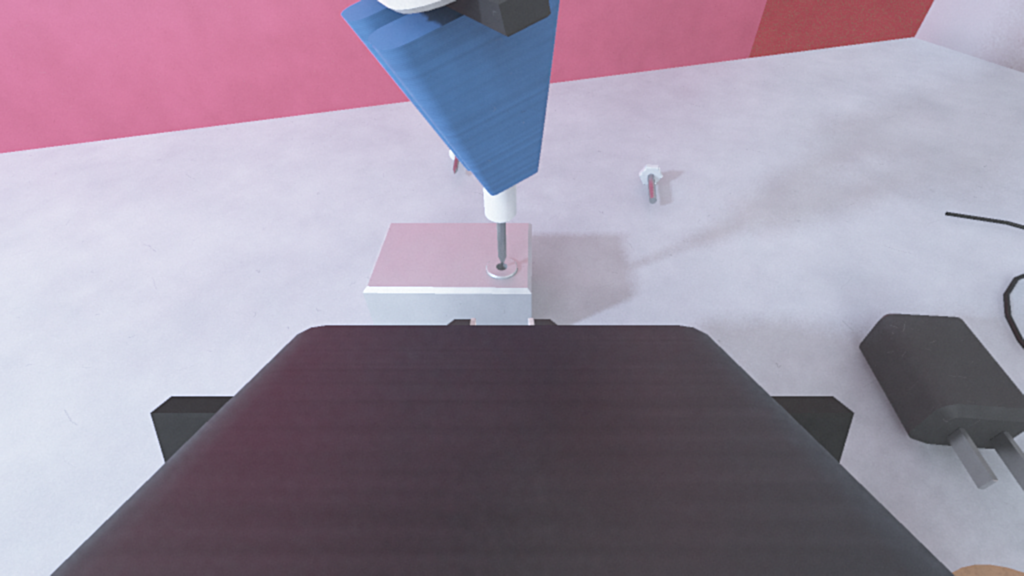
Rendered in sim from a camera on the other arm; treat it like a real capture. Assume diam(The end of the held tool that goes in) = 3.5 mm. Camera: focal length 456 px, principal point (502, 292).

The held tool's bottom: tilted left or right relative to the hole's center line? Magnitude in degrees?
0 degrees
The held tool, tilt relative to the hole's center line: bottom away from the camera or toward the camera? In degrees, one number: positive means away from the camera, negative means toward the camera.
4
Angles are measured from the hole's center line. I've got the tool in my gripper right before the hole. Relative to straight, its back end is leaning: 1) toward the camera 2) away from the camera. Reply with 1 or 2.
1
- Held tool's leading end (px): (502, 265)
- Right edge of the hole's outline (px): (507, 266)
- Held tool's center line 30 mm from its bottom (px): (500, 204)
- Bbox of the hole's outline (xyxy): [496, 262, 507, 270]
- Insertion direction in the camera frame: [0.04, 0.72, 0.70]
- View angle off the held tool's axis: 45 degrees
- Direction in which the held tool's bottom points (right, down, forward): [0.03, 0.66, 0.75]
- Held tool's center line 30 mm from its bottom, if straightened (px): (499, 200)
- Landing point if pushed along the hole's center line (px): (502, 267)
